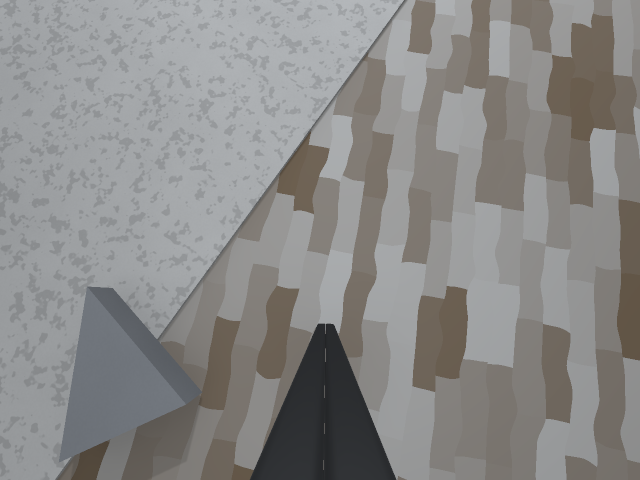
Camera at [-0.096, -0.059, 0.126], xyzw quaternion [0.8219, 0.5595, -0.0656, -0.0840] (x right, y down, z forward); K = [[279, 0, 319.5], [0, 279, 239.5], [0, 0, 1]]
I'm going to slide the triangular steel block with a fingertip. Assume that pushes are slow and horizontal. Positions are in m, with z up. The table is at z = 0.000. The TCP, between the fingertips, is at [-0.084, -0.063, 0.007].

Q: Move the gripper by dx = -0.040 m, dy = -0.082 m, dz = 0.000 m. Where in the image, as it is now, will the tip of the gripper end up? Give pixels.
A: [106, 312]

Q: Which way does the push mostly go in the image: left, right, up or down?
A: left

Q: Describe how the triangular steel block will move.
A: It slides, and turns counterclockwise by about 30° (seen from above).
